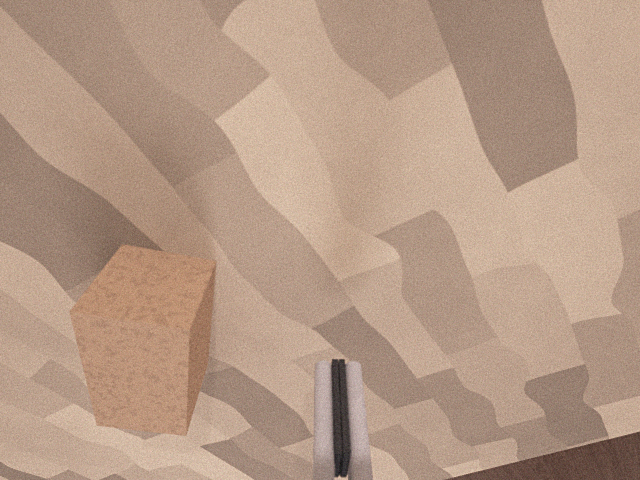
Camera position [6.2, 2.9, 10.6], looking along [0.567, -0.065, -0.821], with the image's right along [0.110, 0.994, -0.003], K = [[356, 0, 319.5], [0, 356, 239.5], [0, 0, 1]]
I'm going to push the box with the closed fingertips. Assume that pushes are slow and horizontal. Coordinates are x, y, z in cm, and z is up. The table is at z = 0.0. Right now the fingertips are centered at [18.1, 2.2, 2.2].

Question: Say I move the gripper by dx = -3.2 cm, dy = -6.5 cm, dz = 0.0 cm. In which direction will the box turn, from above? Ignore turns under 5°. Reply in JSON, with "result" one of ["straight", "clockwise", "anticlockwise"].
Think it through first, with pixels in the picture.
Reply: The push goes from [337, 371] to [139, 327].
In the picture, it goes mostly left.
The center of mass is at [155, 344]. Projected to the push's height, it's at [149, 357].
The push's line passes above the center of mass.
Pushing left, above the center of mass, turns it counterclockwise.
Answer: {"result": "anticlockwise"}

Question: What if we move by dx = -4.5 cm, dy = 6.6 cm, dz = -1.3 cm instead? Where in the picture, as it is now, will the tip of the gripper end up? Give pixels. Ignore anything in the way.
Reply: [526, 241]

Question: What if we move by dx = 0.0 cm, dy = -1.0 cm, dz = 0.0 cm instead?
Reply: [311, 373]

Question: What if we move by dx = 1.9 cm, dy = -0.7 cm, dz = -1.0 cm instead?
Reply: [324, 379]

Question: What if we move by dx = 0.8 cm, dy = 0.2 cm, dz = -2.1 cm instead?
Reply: [341, 340]

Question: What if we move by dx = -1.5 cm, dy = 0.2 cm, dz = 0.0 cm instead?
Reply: [338, 345]

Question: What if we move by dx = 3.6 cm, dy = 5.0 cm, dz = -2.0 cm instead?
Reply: [447, 373]

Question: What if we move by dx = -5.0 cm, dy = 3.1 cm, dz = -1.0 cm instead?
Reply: [418, 244]
